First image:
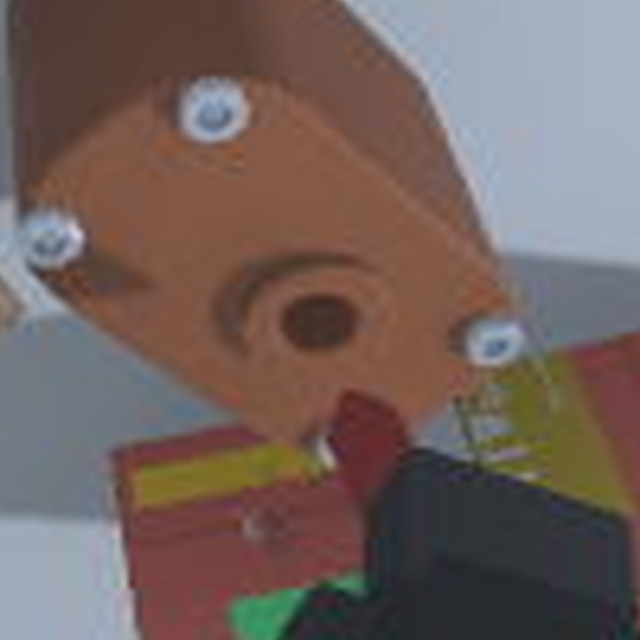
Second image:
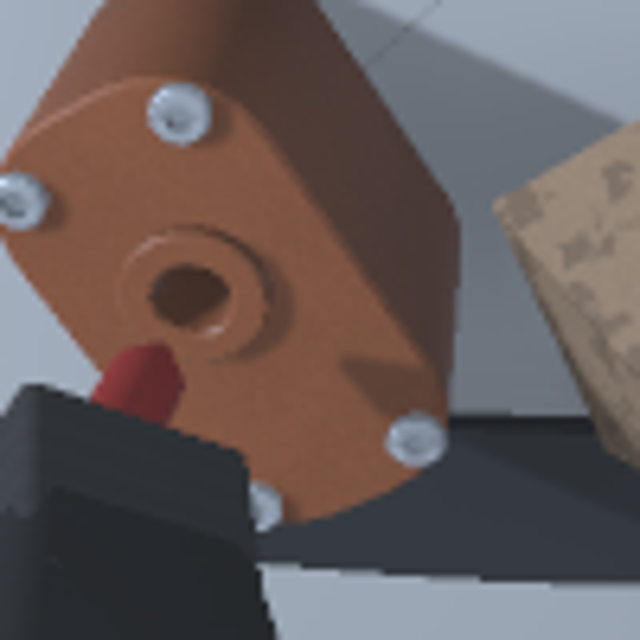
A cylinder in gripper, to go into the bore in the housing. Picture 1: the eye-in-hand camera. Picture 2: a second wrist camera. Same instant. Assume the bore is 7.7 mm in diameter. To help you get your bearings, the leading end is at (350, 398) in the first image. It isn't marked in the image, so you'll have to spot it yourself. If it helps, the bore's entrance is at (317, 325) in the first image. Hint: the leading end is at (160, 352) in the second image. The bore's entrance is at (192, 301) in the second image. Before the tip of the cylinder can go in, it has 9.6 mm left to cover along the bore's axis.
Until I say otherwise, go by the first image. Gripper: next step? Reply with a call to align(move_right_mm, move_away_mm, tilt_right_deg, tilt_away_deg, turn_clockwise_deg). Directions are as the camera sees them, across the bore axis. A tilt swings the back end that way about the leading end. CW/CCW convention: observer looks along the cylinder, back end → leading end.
align(-1.0, -0.5, -6, 1, 0)
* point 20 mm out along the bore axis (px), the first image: (363, 484)
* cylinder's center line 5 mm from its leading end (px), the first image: (368, 437)
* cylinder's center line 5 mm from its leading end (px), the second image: (143, 384)
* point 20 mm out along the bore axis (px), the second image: (148, 424)
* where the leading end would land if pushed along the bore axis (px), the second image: (181, 296)
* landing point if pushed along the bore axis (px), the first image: (328, 326)
